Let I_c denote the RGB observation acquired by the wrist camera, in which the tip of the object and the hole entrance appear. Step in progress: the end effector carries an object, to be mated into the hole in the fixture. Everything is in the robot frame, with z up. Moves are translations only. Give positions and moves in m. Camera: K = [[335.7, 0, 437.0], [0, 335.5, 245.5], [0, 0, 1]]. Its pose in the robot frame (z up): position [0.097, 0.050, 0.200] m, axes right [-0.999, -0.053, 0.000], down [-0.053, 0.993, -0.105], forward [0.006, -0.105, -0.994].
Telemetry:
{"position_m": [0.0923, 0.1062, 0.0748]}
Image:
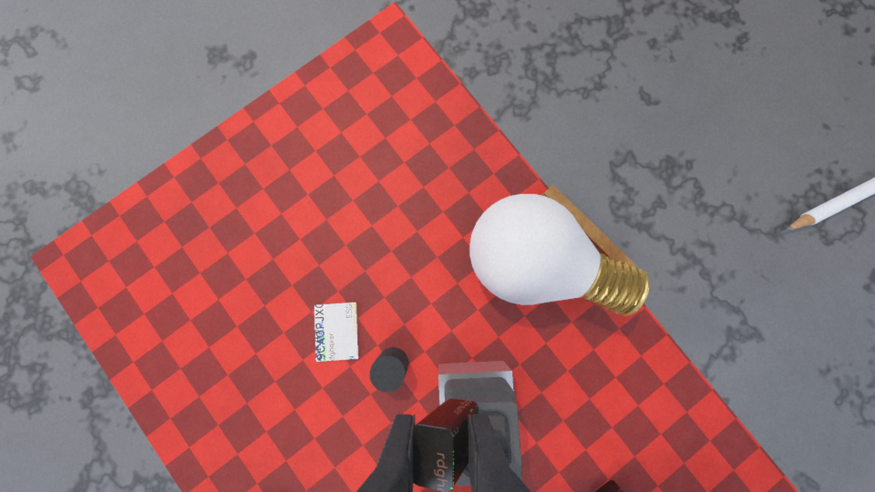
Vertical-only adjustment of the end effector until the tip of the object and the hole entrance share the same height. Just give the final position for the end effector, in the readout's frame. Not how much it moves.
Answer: [0.0923, 0.1062, 0.0674]
